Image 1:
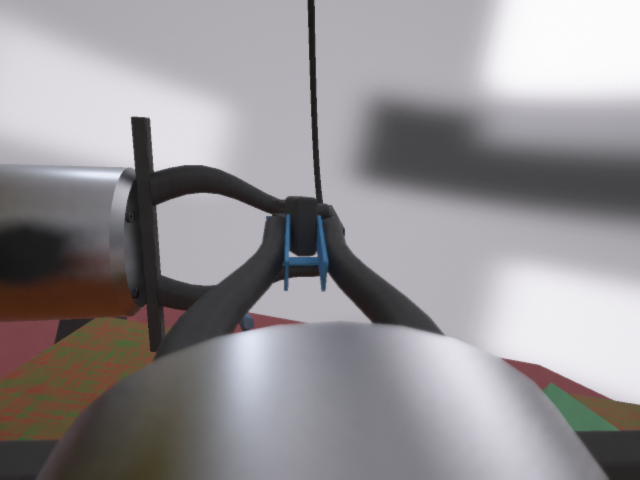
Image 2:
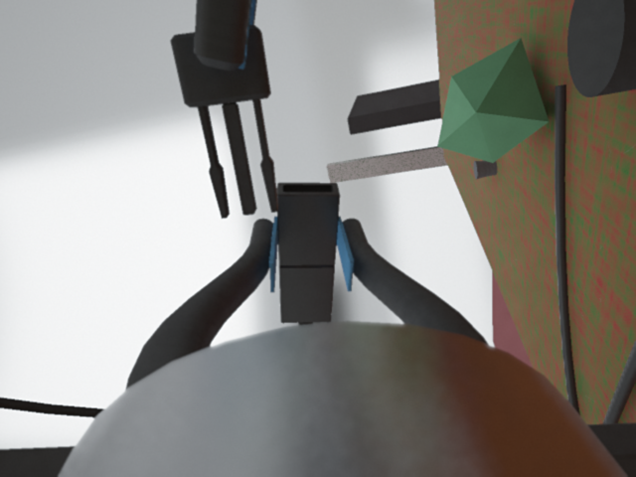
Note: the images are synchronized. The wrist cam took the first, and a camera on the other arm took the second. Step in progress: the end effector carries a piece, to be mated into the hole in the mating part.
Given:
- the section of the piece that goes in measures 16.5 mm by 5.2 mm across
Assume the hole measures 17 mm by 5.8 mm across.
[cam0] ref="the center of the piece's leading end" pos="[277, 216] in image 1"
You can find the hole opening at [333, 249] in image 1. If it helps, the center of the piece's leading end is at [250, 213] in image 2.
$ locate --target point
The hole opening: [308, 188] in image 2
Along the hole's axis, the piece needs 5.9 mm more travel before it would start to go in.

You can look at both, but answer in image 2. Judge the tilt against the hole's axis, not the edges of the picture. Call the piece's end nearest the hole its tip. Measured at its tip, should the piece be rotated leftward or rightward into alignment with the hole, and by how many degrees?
Leftward, 7°

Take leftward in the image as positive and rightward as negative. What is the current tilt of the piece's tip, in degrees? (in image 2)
-7°

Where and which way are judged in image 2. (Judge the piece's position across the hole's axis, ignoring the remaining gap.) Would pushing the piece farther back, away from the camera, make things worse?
No

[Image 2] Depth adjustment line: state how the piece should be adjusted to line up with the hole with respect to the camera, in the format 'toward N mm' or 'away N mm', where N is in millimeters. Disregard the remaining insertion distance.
away 26.6 mm

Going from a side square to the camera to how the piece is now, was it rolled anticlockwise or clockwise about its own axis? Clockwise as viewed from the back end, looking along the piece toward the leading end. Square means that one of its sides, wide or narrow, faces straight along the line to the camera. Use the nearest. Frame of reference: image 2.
Clockwise

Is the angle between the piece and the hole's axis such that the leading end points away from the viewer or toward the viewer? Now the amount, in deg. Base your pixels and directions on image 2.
Toward, 16°

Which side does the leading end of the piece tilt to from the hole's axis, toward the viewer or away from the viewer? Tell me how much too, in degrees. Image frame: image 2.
Toward, 16°

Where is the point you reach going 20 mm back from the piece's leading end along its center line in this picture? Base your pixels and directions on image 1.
[289, 221]

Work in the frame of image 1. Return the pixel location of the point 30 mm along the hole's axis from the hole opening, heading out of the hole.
[341, 271]

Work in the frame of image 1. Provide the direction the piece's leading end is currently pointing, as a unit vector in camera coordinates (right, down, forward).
[-0.34, -0.14, 0.93]

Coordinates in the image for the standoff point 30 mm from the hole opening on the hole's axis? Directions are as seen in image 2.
[309, 95]

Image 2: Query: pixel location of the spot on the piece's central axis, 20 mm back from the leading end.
[236, 136]

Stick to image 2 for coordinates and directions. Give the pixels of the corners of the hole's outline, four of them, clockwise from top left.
[282, 184], [332, 184], [333, 192], [282, 192]

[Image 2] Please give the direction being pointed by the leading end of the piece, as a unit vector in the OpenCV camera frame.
[0.12, 0.94, 0.32]

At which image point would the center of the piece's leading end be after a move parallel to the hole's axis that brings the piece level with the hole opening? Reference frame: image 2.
[251, 232]

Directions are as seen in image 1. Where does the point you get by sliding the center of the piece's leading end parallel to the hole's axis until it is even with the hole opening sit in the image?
[277, 214]

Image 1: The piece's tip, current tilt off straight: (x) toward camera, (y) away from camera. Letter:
y

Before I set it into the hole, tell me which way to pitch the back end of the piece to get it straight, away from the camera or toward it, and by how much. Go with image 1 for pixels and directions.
Away from the camera by 5°

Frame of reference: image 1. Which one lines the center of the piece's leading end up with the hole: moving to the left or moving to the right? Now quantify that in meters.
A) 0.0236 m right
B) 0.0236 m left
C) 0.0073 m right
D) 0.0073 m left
A

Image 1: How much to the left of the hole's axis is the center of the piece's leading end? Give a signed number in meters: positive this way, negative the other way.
0.0236
